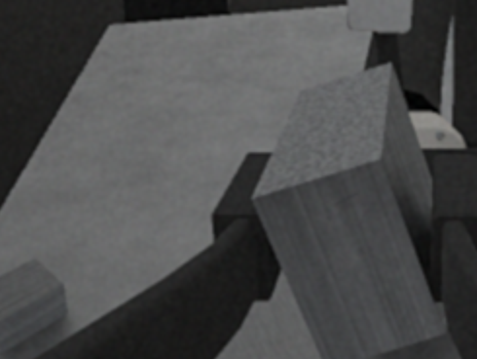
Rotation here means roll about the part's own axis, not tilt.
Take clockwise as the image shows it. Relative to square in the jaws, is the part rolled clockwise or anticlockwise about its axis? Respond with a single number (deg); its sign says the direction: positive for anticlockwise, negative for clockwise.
18.1
